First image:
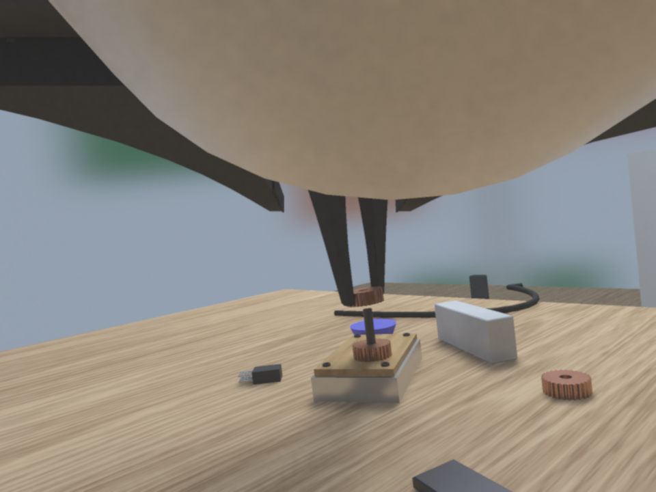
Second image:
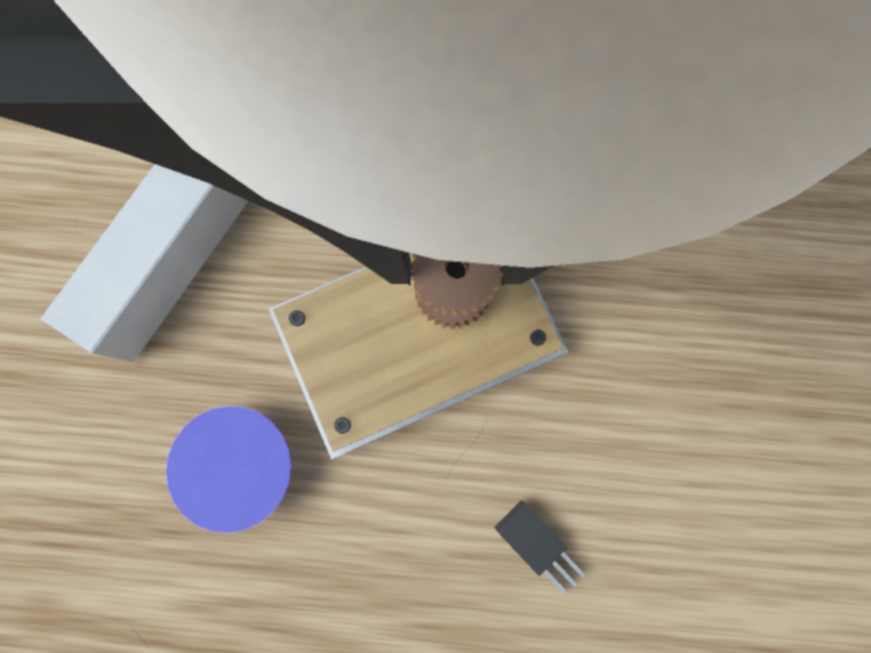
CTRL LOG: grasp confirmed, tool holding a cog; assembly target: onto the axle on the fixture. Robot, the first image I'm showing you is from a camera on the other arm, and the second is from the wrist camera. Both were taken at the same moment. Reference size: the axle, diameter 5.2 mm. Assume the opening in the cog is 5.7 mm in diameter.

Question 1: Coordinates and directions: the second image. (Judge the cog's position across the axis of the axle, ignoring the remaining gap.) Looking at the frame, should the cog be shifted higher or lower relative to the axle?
Higher
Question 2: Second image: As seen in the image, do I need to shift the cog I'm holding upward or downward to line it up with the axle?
upward
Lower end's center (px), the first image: [365, 303]
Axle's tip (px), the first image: [367, 308]
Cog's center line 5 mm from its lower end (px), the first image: [363, 294]
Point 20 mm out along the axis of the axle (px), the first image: [363, 273]
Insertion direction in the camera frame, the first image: [0.12, 0.99, 0.04]
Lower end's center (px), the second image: [455, 272]
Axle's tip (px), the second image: [455, 270]
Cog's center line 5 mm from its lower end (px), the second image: [456, 268]
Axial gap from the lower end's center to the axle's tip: 3.2 mm
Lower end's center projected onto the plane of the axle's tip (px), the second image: [455, 275]
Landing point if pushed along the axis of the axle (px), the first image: [365, 308]
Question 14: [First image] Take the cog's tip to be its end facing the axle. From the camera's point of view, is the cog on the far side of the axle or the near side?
The far side
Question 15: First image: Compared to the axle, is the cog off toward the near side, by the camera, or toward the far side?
Toward the far side, 0.8 mm.
